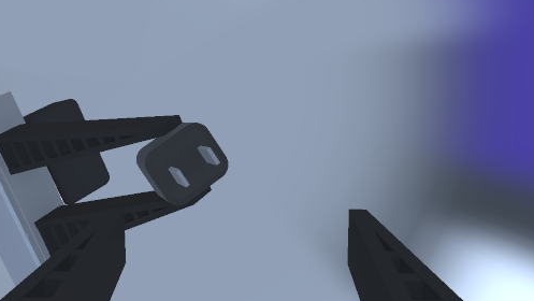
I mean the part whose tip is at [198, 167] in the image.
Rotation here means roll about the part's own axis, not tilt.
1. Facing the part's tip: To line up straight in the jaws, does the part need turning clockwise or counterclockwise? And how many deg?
clockwise, 10°

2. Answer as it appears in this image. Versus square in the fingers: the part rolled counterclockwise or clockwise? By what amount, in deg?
counterclockwise, 10°

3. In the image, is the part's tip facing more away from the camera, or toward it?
toward

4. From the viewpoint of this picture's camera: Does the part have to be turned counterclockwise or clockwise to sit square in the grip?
clockwise
